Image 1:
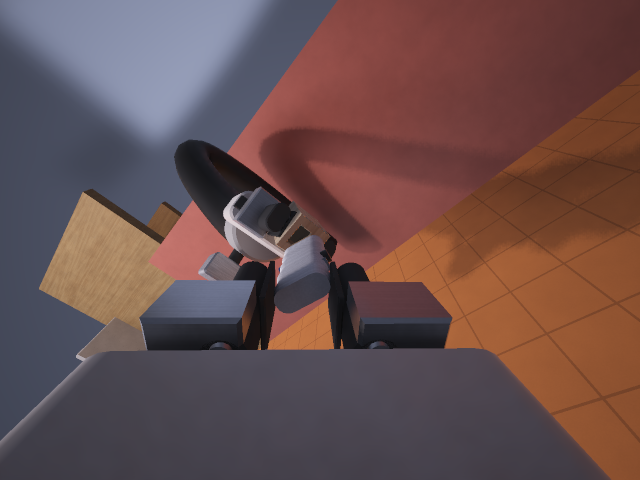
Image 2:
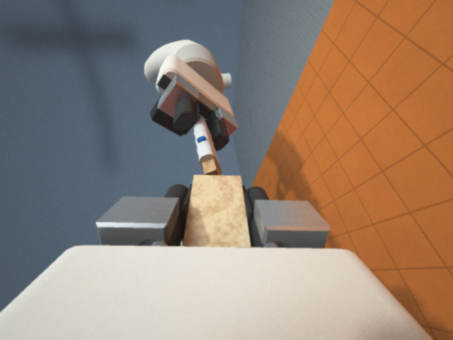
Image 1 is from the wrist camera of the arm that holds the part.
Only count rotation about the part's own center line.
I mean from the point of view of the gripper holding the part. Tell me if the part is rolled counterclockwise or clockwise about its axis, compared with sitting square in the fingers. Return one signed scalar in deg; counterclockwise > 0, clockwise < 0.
31
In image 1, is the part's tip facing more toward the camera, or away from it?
Away
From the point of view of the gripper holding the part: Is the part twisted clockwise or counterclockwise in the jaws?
Counterclockwise
